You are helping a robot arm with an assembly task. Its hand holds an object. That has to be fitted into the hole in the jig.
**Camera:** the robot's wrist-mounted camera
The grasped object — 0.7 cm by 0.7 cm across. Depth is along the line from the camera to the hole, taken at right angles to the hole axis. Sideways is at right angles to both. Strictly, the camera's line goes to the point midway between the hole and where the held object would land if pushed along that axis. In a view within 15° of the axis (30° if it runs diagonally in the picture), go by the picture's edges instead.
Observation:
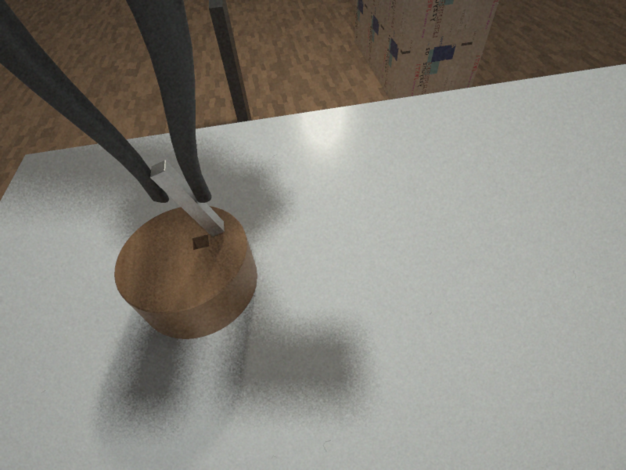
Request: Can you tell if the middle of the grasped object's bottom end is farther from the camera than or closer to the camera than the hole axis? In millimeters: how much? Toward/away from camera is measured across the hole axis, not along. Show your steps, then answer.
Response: Tip at (218, 229), hole at (200, 242)
Gap along the axis ≈ 1.1 mm
Pushed straight in, it lands at (218, 230)
Its miss has a component of 3.2 px farther from the camera
Scale that way ≈ 1.45 px/mm
Offset = 3.2 / 1.45 = 2.2 mm
Final answer: 2.2 mm farther
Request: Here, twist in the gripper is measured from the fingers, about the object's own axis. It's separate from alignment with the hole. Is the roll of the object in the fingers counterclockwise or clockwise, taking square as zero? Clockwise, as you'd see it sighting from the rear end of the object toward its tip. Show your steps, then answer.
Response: Across its tip, its midline runs from (212, 231) to (224, 226)
Square in the fingers, that would run from (212, 230) to (224, 228)
So it's rolled about 14° counterclockwise
Final answer: counterclockwise
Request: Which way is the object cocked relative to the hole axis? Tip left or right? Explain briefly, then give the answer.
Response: Tip at (218, 229)
30 mm back along its center line: (182, 193)
If it were straight, that would be at (200, 187)
The difference has a component of 18.8 px left
At about 2.3 px/mm, that's 18.8 / 2.3 = 8.2 mm
Its rear end leans asin(8.2 / 30) = 16° that way, so its tip points right
Final answer: right
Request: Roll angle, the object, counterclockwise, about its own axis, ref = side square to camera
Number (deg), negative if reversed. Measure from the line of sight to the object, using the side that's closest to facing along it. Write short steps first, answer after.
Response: Across its tip, its midline runs from (212, 231) to (224, 226)
Square to the camera, that would run from (213, 234) to (223, 224)
So it's rolled about 29° clockwise
Final answer: -29
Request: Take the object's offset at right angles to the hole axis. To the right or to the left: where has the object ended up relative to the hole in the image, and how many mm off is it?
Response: To the right, 10.6 mm
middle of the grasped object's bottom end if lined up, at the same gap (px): (199, 240)
